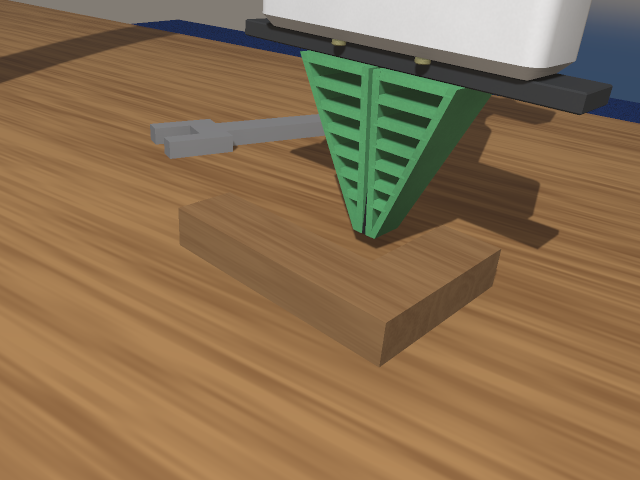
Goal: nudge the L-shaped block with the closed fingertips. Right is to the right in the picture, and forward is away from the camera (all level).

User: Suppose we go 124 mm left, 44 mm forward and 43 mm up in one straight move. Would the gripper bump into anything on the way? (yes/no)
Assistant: no
